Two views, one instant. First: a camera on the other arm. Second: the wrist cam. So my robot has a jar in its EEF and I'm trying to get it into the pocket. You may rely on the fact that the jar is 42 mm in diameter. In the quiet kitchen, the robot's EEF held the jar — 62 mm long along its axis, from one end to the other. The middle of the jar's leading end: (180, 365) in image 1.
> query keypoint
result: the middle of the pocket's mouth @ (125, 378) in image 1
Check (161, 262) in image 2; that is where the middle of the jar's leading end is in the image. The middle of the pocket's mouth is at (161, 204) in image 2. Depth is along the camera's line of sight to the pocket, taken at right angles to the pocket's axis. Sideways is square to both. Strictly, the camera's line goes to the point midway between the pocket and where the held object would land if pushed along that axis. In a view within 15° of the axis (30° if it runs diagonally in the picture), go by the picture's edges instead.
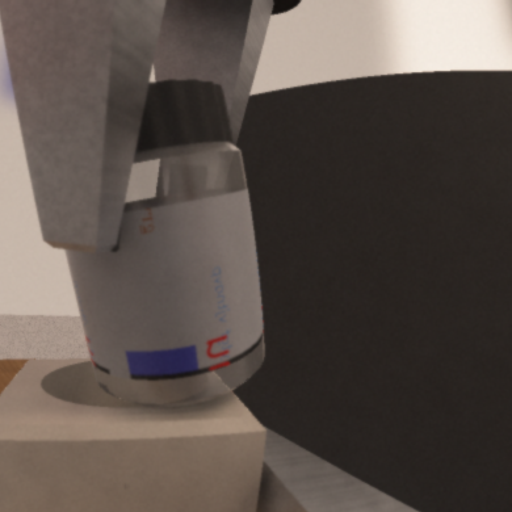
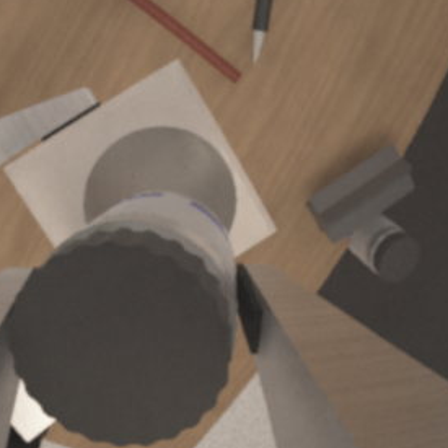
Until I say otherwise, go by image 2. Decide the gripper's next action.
Swing the jar's tail end 11 degrees right and 8 degrees to the far side, pivoting on its leading end. Shift the jar 6.7 mm right and 14.5 mm to the near side. Then push it straight in.
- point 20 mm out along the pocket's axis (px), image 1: (123, 303)
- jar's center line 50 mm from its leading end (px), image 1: (143, 157)
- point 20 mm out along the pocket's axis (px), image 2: (170, 220)
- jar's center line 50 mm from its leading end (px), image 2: (128, 327)
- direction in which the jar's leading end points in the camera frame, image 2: [0.21, -0.07, 0.98]
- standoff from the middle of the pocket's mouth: 5.3 mm
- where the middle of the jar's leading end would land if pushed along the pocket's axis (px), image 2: (159, 256)
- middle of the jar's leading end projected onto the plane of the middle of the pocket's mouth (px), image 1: (179, 385)
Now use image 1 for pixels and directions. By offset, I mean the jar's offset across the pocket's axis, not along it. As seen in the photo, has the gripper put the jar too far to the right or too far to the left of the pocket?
It has put it too far to the right.
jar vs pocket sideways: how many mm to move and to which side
14.2 mm, left
